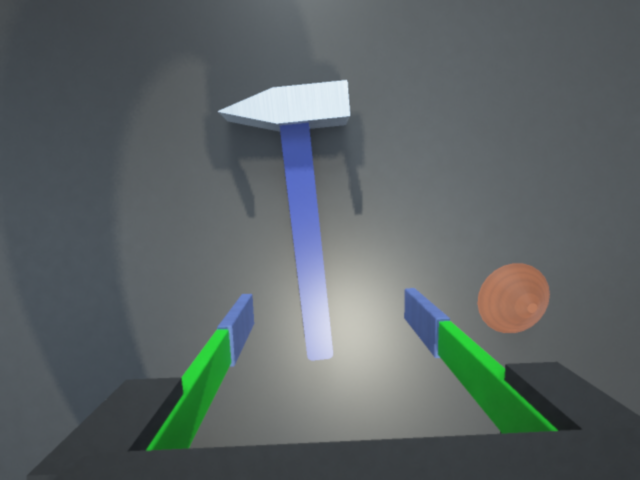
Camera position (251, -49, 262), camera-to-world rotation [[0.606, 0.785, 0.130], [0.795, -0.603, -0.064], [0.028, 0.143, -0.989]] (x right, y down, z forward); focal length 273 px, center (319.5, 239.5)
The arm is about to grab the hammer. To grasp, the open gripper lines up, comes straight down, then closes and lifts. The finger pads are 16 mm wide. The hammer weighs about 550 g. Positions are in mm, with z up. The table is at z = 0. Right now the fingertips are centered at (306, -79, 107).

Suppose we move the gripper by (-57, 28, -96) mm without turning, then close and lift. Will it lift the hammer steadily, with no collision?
No

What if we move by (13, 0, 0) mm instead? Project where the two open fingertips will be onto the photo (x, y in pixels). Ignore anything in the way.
(267, 325) and (416, 320)

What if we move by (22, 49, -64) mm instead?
(333, 263) and (441, 260)

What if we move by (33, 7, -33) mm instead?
(300, 319) and (423, 315)

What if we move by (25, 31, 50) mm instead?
(323, 358) and (535, 349)
